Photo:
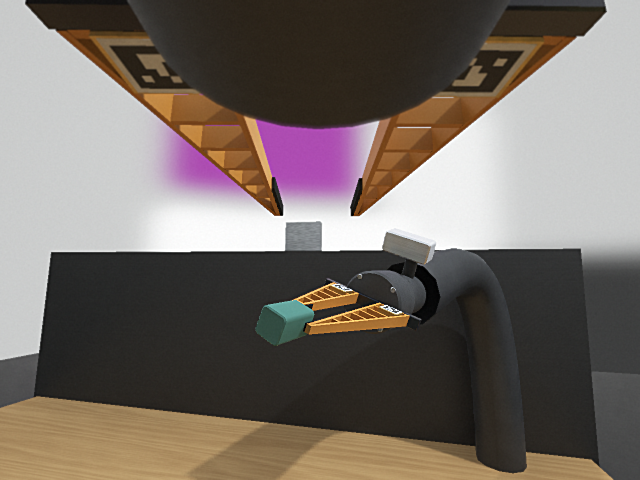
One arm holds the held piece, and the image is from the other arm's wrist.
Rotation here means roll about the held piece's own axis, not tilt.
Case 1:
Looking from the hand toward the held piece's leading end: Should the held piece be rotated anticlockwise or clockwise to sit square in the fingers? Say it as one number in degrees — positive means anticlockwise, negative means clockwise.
-5
